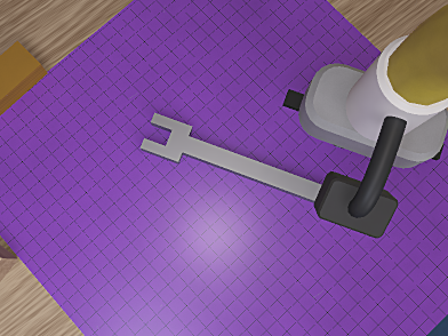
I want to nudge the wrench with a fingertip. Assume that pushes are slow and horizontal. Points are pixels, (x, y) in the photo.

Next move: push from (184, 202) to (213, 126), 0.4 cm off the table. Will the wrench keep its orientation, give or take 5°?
No.
